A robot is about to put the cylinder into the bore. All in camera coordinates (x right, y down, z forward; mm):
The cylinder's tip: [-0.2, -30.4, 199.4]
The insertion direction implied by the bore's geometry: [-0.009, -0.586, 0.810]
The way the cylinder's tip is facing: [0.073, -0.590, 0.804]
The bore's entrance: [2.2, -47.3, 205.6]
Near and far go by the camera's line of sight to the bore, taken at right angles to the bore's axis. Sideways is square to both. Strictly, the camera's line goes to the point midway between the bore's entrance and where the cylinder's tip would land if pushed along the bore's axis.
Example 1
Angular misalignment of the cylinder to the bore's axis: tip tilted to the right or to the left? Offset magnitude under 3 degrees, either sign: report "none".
right

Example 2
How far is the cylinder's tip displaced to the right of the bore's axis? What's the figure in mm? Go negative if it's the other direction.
-2.8

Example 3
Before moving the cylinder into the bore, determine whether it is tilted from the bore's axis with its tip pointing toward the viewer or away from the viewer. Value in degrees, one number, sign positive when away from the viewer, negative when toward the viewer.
0

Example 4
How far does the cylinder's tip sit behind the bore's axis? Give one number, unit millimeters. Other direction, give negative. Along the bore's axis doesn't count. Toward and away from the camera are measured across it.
10.0
